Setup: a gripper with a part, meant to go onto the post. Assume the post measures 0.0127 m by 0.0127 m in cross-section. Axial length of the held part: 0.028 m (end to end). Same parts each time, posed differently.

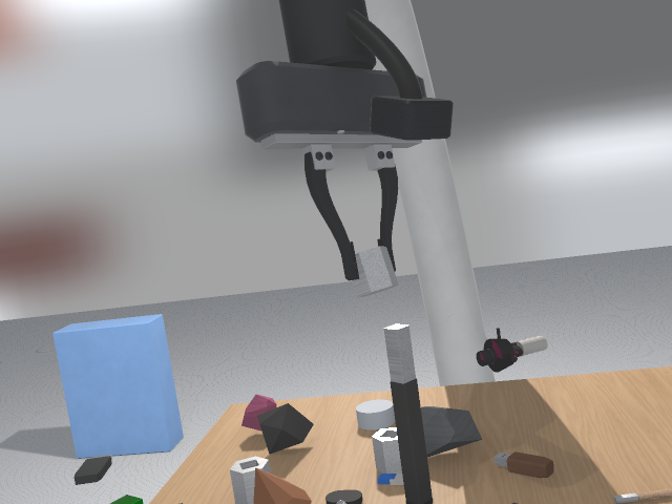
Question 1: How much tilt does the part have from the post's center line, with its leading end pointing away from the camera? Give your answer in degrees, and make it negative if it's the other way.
-14

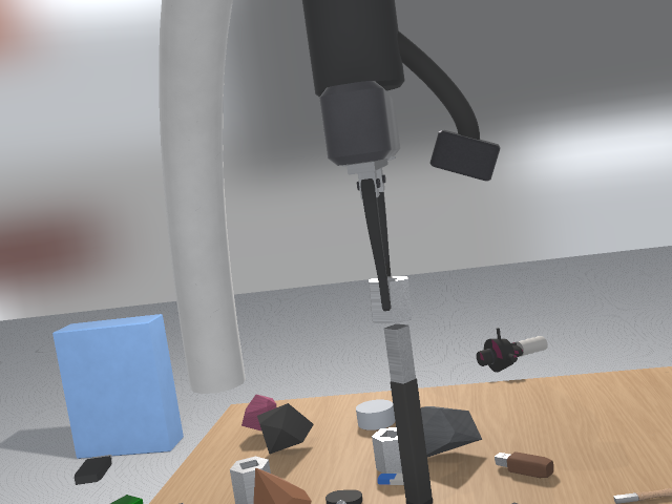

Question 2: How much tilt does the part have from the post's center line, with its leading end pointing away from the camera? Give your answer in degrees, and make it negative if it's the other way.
-2

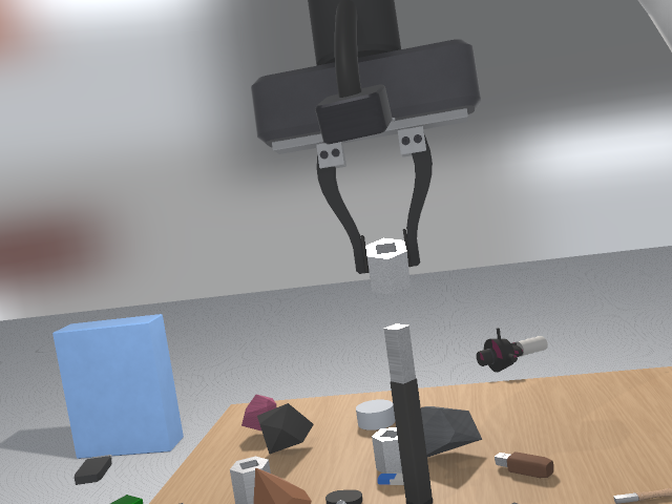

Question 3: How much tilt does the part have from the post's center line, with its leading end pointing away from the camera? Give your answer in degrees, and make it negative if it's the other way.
+21

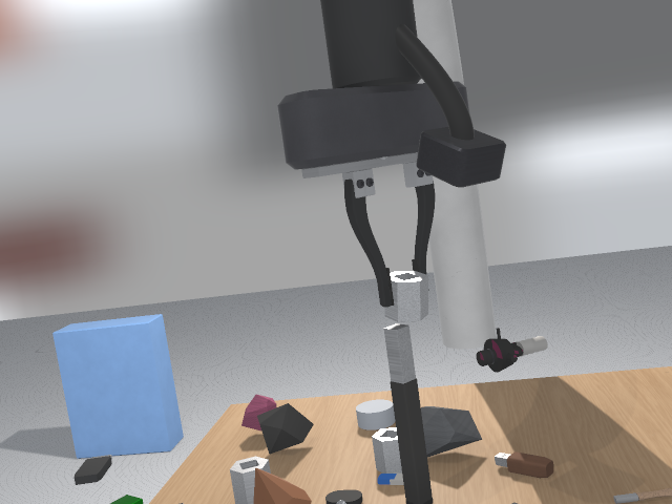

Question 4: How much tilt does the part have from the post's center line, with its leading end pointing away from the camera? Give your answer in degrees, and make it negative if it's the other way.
+7

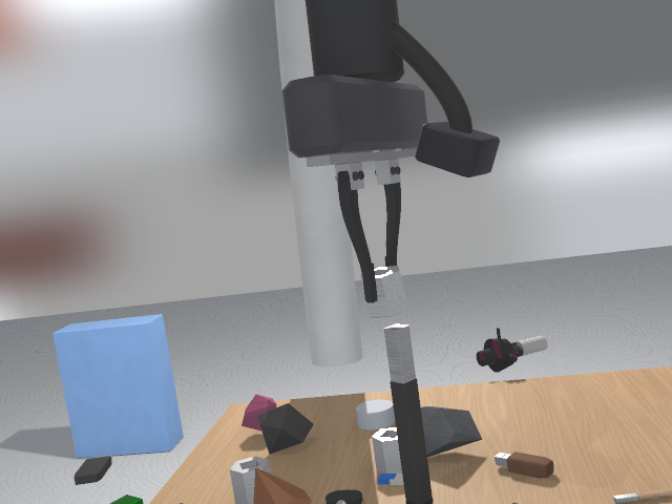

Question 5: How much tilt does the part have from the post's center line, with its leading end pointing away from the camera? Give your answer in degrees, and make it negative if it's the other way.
+4

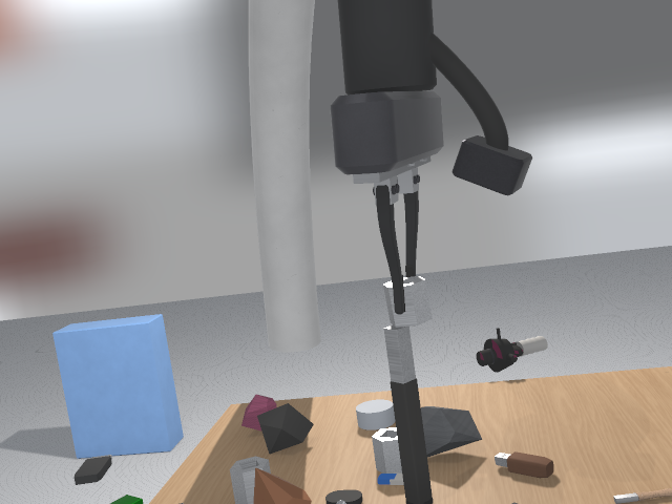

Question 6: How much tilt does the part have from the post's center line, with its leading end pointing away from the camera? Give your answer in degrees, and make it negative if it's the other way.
+2

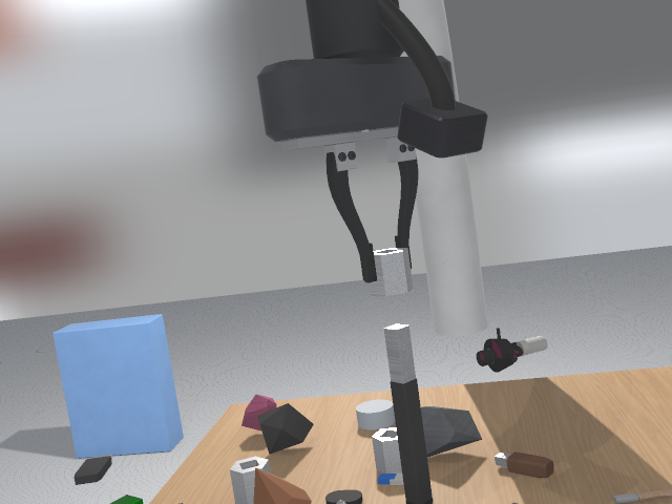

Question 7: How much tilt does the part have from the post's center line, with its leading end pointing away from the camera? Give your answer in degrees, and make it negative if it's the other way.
0

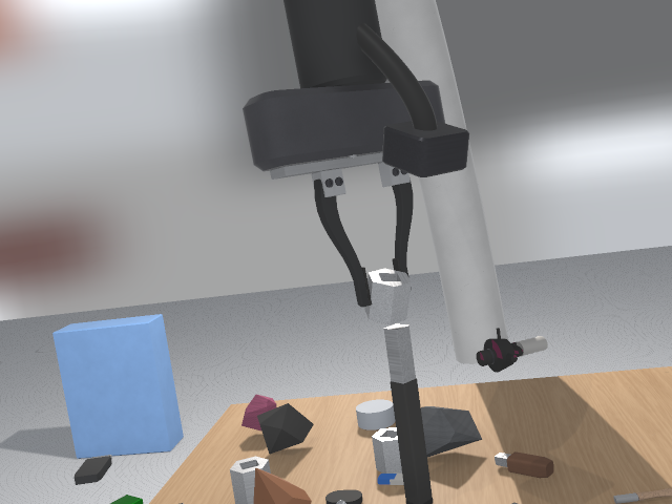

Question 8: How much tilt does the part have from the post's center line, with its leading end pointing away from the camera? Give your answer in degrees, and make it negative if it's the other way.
+14
